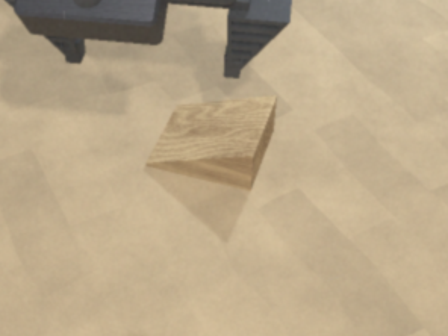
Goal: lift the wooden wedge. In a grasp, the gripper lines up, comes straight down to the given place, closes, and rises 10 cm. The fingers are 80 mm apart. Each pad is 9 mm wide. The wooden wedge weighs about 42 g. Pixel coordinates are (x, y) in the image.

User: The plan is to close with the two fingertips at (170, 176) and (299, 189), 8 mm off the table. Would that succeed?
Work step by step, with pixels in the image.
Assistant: Way in: clear.
The fingers overlap it by 23 mm from their tips.
They meet a corner or a slope.
That's too steep for friction to hold.
Answer: No.
